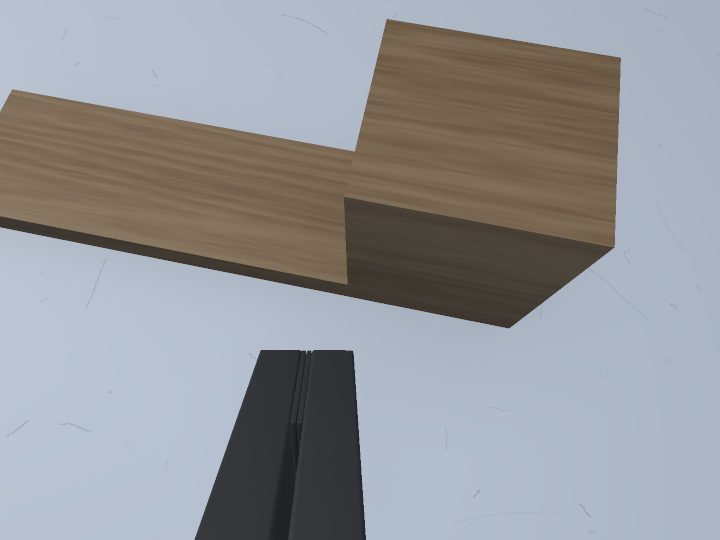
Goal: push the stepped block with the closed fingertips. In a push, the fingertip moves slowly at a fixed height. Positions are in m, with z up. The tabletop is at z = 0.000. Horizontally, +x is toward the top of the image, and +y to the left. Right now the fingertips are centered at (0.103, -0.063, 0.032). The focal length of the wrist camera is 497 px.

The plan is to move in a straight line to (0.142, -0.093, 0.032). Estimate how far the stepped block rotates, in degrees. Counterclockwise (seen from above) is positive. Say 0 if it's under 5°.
15

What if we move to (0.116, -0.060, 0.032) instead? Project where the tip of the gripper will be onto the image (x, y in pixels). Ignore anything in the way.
(295, 332)

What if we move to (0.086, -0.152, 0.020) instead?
(692, 472)
